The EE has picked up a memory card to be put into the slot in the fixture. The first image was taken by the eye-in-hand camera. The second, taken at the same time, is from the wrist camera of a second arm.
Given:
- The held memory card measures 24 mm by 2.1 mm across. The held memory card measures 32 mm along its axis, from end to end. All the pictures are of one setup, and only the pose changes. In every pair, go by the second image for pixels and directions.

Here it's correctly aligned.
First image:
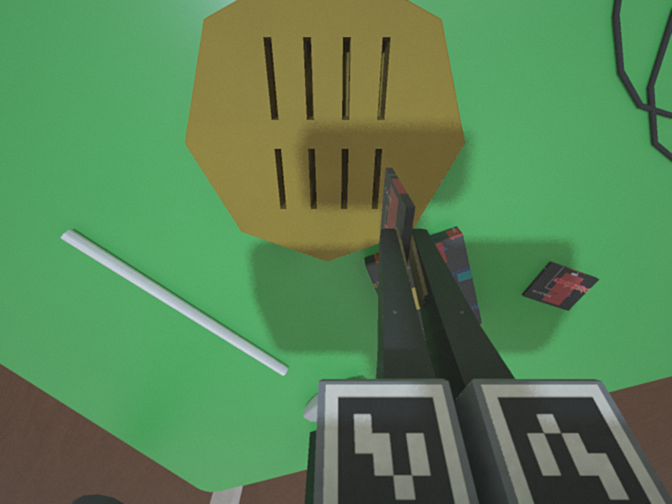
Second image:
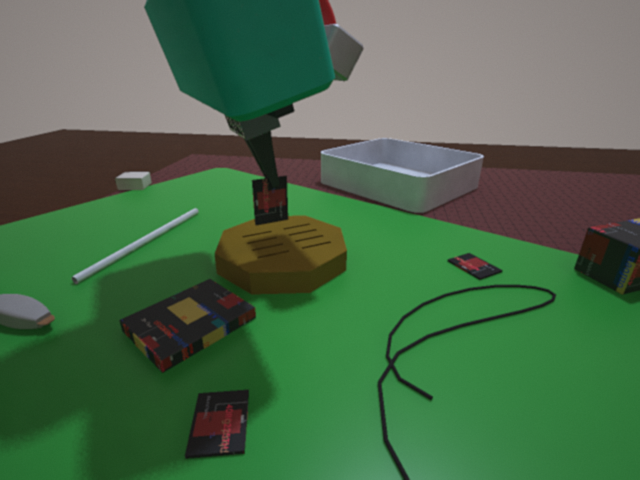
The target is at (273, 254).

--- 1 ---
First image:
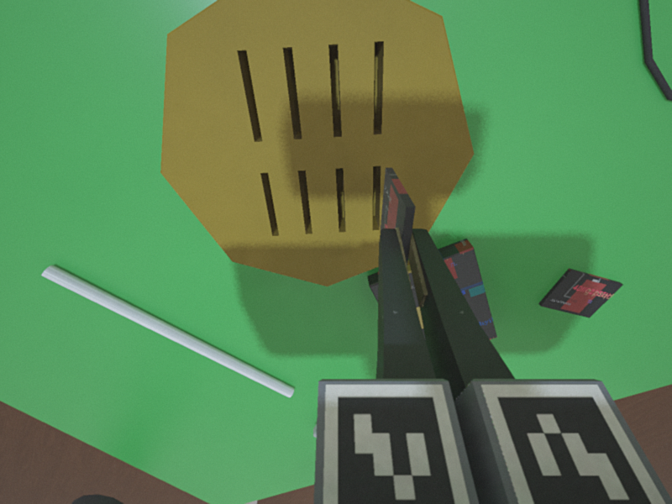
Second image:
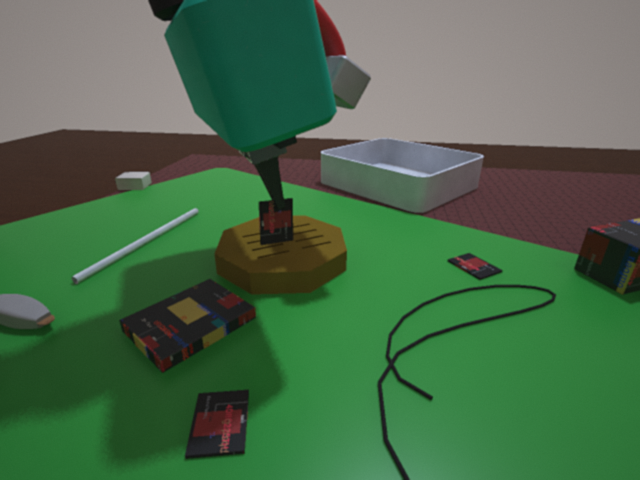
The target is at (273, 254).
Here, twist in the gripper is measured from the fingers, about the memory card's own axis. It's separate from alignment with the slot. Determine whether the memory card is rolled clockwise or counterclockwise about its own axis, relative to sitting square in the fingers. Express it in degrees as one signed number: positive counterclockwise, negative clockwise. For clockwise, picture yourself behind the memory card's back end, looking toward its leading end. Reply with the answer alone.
0
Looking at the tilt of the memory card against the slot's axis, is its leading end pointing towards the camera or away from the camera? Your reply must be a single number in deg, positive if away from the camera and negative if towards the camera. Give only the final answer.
-1
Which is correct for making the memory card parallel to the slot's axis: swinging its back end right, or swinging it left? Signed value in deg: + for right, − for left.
-1
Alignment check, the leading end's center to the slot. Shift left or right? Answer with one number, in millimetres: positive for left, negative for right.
2.9
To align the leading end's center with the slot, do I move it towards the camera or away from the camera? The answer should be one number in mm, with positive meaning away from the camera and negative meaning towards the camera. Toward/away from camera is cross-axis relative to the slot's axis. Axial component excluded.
0.8
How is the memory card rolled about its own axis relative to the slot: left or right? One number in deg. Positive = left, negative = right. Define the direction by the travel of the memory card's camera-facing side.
3
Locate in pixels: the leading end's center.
(277, 242)
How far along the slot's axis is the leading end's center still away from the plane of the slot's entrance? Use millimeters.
9.7 mm

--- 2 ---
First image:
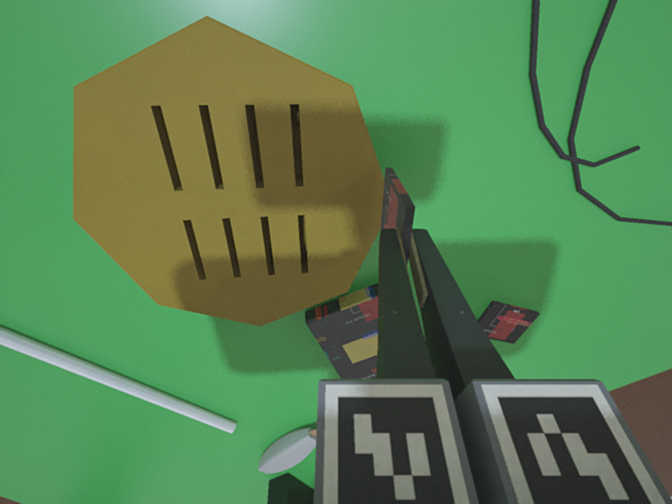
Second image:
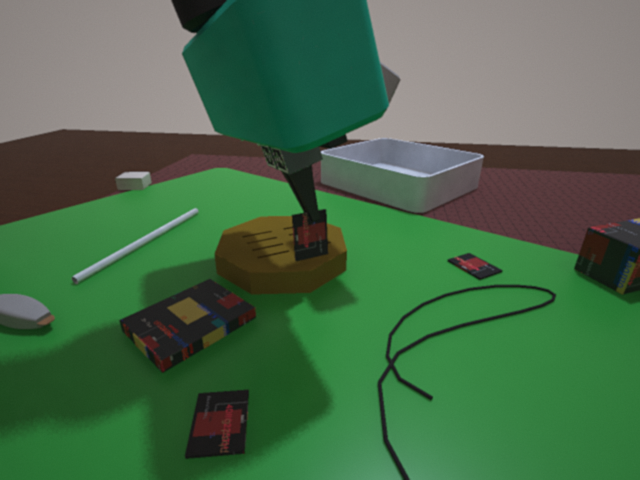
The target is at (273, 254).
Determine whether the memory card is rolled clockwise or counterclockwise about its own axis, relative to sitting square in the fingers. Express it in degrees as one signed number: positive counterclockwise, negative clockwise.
0
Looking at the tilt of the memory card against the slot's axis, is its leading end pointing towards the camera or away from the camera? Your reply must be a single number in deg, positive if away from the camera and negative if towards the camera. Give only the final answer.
-6
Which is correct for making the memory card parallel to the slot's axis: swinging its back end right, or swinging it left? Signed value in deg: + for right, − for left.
2
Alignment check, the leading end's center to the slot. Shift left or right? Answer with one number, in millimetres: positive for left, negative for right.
26.7
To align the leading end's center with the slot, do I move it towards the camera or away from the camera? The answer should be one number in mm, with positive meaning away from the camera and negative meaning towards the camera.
19.2
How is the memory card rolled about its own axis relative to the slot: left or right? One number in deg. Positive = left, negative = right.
0
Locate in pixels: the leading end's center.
(311, 257)
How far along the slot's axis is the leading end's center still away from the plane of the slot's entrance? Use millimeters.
6.9 mm

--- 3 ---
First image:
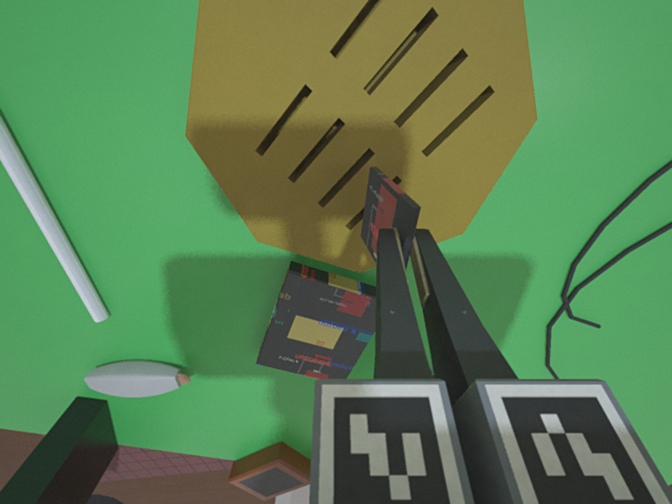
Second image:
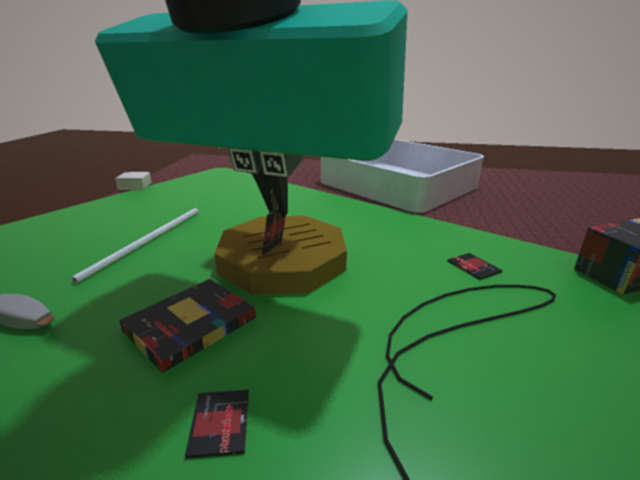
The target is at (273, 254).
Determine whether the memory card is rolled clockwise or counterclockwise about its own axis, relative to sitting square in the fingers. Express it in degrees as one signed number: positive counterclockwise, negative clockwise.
-5
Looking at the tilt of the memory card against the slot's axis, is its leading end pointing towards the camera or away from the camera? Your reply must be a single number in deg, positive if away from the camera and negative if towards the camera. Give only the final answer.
6
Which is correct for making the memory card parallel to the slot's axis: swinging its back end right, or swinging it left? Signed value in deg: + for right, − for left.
-9
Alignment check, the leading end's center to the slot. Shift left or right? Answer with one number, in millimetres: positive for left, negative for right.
-0.8
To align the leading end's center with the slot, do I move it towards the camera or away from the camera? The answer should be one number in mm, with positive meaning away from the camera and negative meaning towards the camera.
-2.6
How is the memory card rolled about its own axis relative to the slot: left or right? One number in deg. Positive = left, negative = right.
-38
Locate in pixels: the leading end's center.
(272, 247)
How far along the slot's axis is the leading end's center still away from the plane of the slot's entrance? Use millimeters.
4.0 mm

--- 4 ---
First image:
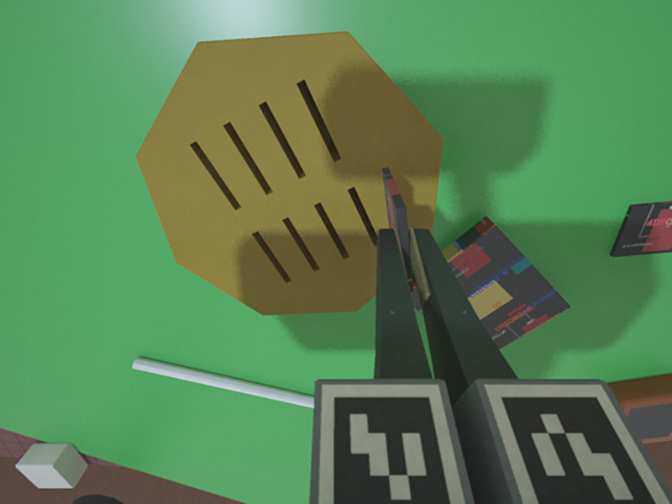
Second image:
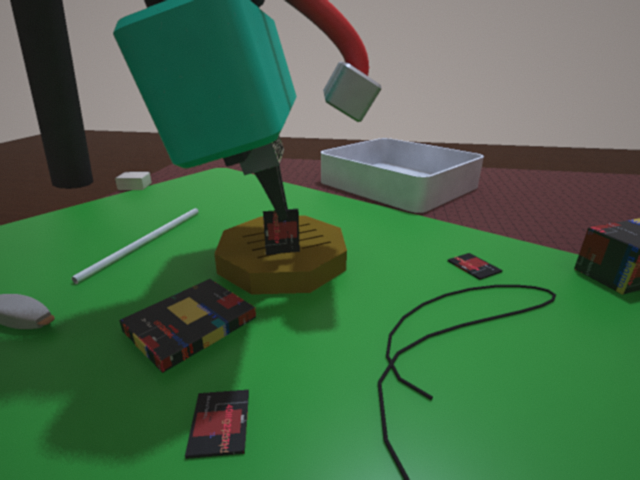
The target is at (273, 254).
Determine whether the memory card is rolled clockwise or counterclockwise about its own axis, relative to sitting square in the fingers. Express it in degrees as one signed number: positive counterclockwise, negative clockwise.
12
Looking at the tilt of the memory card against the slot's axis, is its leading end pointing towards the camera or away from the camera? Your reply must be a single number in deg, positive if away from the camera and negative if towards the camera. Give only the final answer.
-2
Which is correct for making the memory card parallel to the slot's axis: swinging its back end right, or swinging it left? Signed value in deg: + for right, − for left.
1
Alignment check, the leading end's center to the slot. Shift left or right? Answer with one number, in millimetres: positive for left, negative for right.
6.7
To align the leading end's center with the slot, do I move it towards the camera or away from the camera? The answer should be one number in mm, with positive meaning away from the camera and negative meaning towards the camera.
7.9
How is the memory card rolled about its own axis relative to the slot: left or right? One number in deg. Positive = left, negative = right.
14
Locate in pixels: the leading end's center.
(282, 252)
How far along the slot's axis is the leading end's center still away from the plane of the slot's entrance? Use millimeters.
4.9 mm
